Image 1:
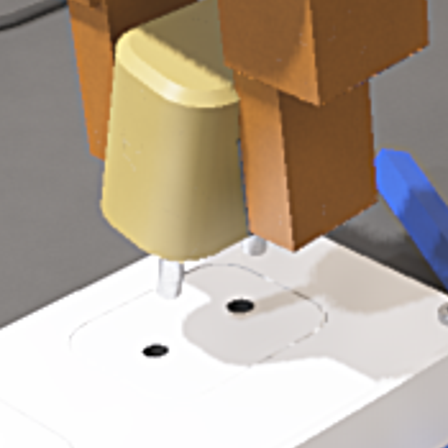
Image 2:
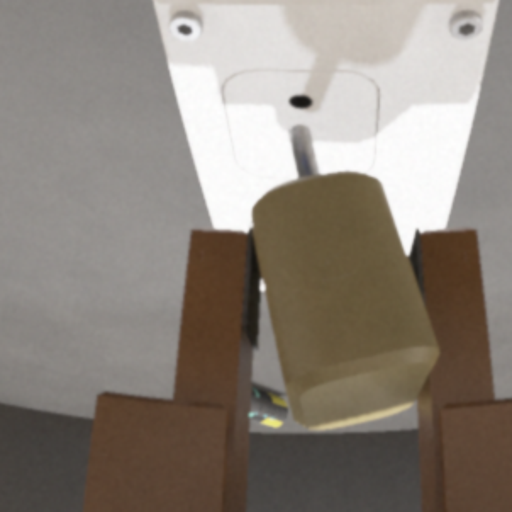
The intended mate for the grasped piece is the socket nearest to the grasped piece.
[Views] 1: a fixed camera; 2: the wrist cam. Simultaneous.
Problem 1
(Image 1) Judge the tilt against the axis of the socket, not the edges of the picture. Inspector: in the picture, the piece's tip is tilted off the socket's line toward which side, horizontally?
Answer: Left
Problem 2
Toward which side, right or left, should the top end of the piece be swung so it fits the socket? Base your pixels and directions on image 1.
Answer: left
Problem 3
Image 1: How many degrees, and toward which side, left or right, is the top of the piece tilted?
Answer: 8.1 degrees, right
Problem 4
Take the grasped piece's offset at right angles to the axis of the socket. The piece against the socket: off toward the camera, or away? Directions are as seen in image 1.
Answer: away
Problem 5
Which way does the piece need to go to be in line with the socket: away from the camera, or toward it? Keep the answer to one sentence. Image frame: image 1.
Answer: It needs to go toward the camera.
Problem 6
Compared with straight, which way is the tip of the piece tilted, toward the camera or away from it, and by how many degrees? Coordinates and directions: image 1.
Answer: Away from the camera, 10.4°
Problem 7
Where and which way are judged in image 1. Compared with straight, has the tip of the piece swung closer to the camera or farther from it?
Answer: farther
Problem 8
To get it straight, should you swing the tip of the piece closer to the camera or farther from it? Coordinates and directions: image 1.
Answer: closer
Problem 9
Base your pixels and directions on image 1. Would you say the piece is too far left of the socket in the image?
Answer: No
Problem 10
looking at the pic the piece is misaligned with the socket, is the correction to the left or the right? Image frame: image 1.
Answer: to the left
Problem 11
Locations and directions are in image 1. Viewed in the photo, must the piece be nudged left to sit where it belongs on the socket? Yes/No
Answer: Yes
